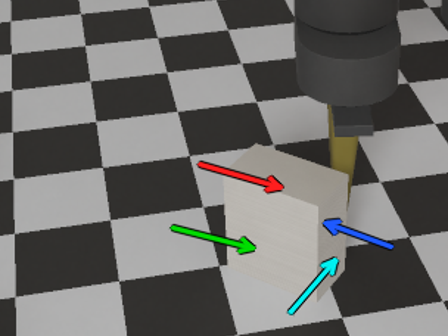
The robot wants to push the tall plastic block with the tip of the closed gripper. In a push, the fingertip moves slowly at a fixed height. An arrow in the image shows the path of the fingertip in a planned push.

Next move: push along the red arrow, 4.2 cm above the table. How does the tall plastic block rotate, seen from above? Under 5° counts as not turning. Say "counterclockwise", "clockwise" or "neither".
clockwise

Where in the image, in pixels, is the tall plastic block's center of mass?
(285, 222)

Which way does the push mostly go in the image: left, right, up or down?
right

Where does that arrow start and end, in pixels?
From (200, 164) to (280, 187)
